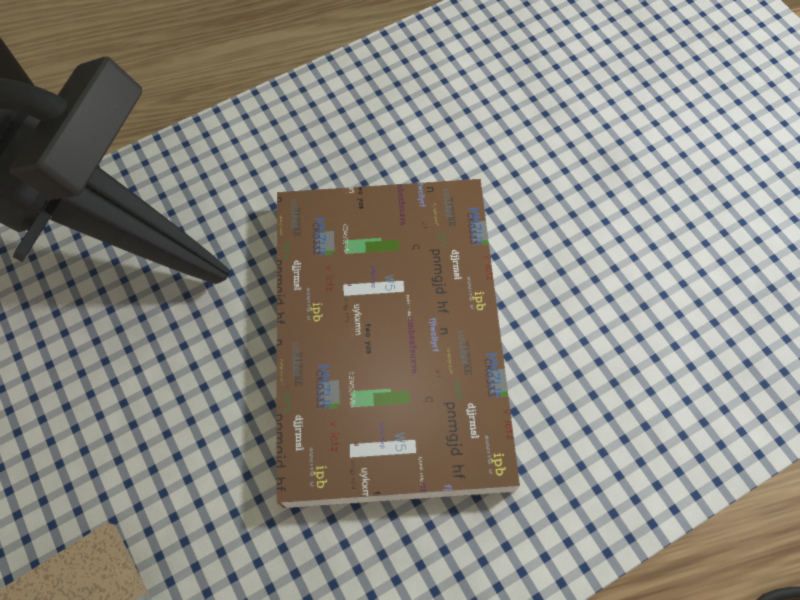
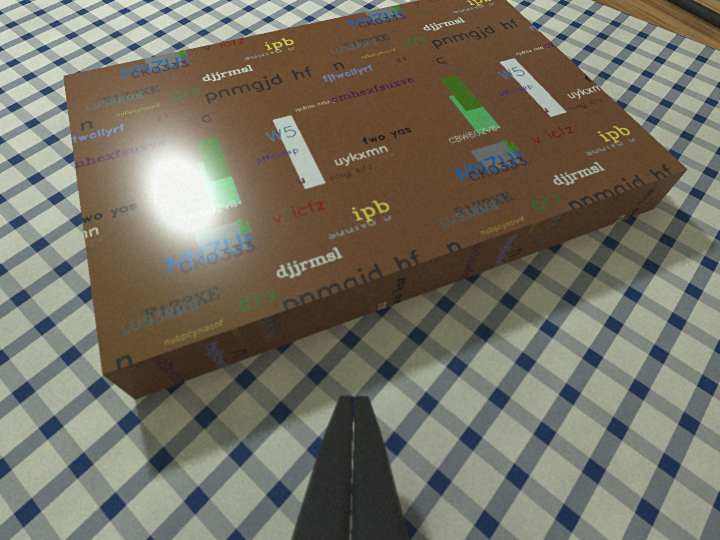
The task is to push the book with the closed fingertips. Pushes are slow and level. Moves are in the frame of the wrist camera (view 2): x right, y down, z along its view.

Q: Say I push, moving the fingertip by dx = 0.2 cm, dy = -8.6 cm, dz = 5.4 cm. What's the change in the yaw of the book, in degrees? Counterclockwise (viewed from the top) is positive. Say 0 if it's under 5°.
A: 0

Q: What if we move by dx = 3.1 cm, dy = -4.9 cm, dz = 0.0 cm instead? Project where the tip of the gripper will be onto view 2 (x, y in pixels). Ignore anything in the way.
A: [471, 233]

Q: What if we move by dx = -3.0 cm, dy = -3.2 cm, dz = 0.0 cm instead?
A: [239, 297]

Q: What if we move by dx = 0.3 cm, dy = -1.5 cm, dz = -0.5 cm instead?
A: [365, 366]
